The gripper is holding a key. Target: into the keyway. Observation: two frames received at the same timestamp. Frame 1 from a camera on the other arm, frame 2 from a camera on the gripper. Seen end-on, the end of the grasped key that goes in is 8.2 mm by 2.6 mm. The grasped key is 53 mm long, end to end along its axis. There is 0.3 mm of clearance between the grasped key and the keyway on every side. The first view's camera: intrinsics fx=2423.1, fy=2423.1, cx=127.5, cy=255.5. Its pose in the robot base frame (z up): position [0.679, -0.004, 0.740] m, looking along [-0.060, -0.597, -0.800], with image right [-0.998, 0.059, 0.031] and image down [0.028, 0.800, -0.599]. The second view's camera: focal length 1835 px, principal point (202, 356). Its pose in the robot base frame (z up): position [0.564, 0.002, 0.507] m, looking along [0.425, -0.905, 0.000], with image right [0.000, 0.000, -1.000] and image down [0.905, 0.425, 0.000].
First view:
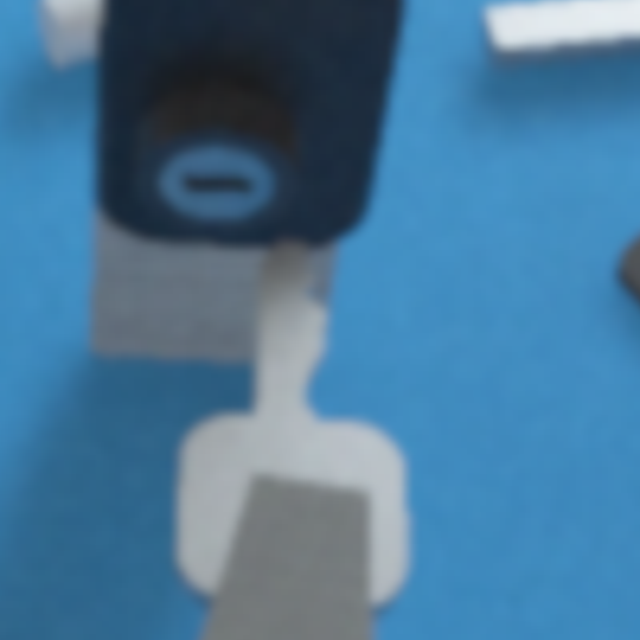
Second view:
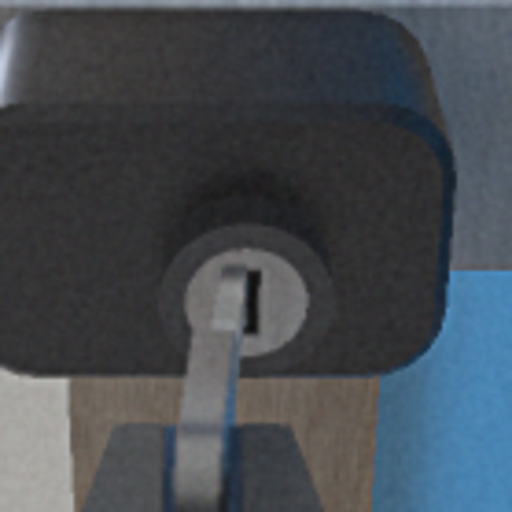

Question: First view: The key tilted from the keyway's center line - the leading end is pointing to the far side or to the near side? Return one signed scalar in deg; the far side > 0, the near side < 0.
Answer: +4
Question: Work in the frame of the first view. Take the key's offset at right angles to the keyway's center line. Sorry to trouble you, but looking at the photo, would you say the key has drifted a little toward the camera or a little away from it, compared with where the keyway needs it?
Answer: toward
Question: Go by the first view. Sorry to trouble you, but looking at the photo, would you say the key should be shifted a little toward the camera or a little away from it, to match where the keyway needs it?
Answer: away
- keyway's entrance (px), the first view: (216, 183)
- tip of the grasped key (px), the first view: (293, 248)
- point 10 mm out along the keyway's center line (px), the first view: (214, 246)
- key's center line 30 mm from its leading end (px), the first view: (291, 444)
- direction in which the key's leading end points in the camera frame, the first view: [0.05, -0.75, 0.66]
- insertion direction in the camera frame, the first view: [0.05, -0.80, 0.60]
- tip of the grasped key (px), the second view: (234, 275)
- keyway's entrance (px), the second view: (246, 303)
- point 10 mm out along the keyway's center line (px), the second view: (248, 347)
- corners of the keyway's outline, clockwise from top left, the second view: (232, 269), (260, 269), (259, 336), (232, 336)
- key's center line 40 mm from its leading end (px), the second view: (207, 492)
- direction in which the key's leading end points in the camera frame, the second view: [0.08, -0.52, 0.85]
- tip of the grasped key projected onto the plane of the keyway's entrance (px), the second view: (233, 229)
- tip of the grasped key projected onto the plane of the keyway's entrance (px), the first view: (293, 180)
